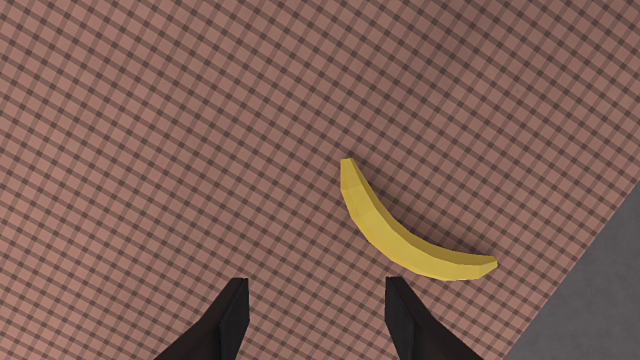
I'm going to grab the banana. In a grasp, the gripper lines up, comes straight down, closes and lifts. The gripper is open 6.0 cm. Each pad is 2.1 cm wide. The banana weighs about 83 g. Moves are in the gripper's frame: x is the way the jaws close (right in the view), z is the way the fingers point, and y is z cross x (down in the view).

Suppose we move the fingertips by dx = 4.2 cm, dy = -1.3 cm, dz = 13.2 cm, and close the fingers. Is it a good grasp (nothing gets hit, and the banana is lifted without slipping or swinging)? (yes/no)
yes

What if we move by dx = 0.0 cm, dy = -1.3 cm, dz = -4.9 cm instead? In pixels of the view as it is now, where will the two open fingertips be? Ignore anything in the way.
(200, 357) and (432, 354)

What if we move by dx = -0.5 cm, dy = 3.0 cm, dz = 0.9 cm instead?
(246, 346) and (368, 345)

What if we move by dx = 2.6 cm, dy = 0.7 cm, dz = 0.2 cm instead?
(307, 311) and (439, 310)
